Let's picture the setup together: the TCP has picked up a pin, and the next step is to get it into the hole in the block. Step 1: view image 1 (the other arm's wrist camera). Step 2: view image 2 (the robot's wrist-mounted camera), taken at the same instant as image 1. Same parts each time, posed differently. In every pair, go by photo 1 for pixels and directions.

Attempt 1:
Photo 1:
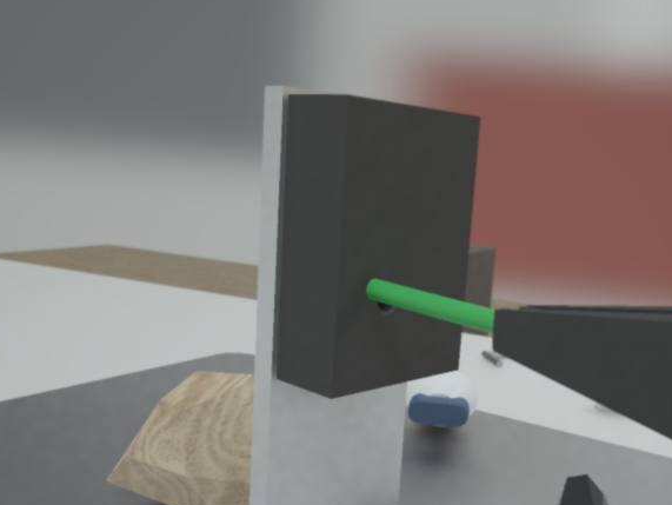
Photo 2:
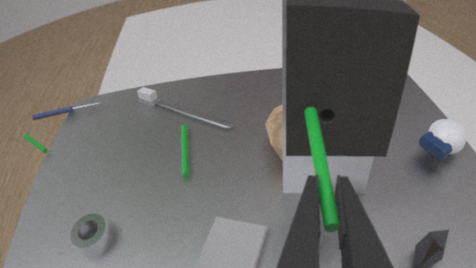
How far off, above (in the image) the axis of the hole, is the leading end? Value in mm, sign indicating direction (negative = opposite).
1.8
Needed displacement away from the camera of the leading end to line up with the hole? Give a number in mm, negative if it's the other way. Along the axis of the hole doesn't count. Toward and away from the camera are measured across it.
8.7
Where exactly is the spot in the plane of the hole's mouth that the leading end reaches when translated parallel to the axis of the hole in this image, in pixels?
(368, 288)
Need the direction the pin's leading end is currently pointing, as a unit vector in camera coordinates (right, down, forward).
[-0.79, -0.22, 0.57]

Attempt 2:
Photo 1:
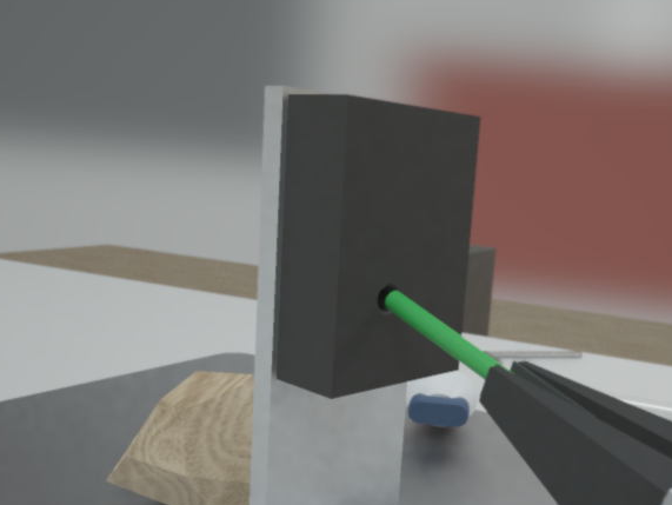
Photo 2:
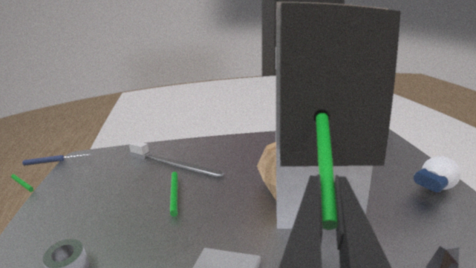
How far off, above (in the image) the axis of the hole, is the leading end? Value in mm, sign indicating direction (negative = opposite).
0.1
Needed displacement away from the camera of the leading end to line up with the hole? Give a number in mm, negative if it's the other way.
0.0
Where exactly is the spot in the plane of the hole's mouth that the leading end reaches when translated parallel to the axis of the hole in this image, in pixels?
(388, 298)
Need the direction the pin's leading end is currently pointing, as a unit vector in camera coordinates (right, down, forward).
[-0.65, -0.46, 0.61]

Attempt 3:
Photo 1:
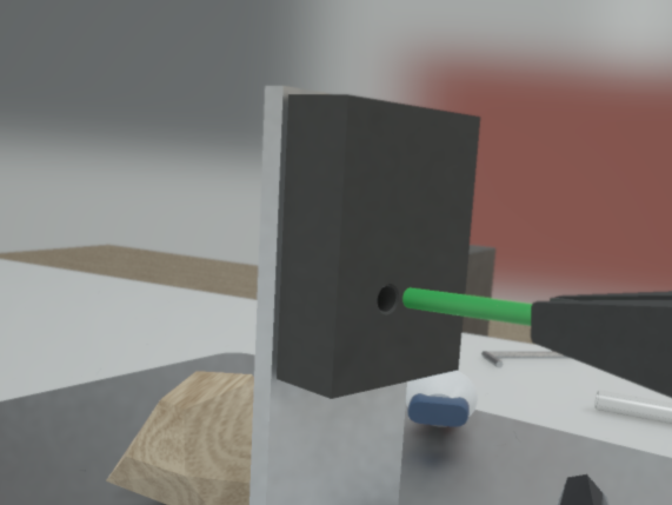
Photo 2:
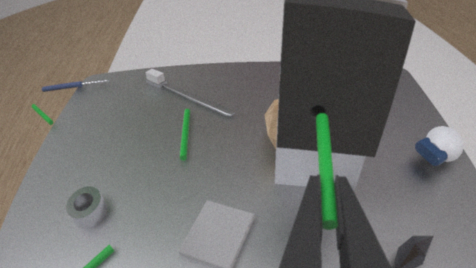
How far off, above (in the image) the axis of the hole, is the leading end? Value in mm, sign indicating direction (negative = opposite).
1.7
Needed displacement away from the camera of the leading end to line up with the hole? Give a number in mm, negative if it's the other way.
-1.4
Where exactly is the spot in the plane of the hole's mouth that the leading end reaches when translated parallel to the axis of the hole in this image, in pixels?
(392, 294)
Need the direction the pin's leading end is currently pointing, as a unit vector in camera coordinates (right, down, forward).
[-0.78, -0.12, 0.61]
